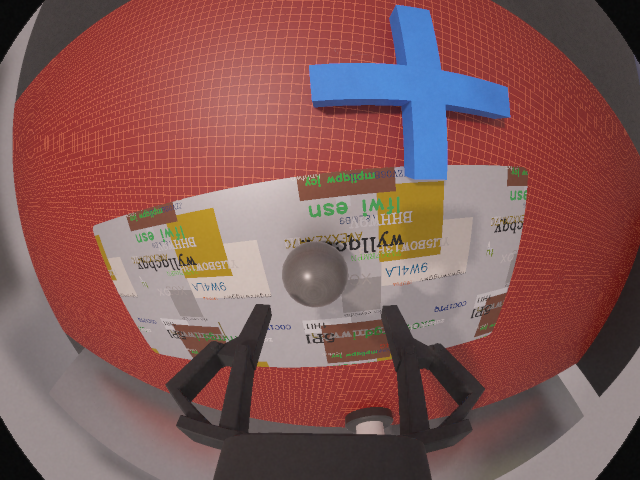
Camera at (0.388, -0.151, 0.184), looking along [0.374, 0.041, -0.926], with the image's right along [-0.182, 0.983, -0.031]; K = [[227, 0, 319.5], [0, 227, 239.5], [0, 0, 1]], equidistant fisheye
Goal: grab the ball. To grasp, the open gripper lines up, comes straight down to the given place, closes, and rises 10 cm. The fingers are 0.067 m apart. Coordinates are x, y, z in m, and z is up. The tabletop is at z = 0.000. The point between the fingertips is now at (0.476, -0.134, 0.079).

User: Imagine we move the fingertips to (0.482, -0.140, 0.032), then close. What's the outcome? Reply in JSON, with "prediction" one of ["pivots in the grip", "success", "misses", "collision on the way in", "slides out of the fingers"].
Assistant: {"prediction": "success"}

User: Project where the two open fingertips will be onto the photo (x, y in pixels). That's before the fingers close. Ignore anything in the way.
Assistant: (275, 278) and (359, 279)
